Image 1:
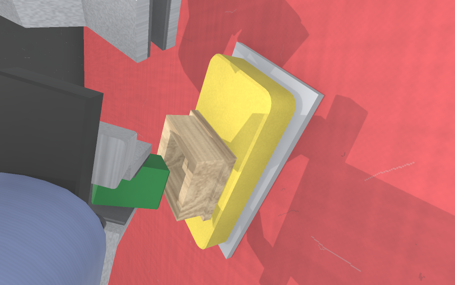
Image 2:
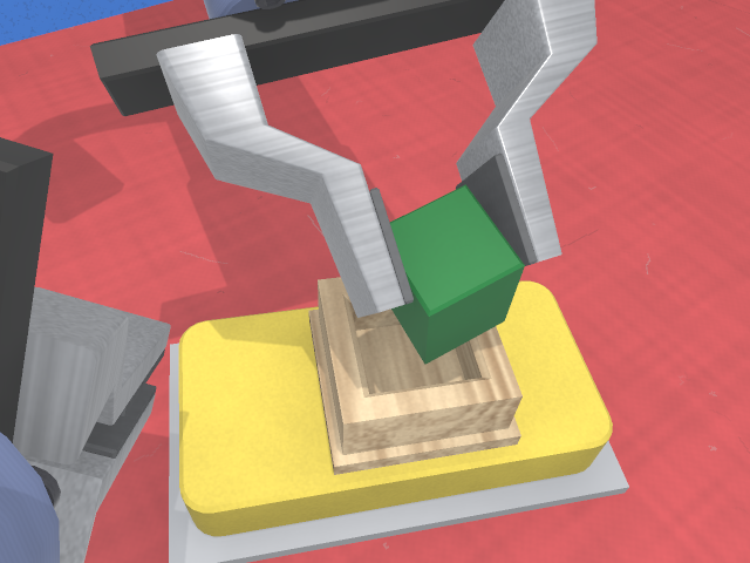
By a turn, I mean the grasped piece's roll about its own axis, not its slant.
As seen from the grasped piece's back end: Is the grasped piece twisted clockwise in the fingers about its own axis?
No
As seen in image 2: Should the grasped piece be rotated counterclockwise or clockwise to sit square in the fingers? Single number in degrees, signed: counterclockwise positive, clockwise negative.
-8
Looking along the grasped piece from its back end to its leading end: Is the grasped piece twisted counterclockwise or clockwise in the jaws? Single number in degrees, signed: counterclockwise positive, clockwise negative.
+8
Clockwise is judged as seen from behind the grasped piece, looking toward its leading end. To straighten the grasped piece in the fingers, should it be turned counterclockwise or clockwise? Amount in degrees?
Clockwise, 8 degrees
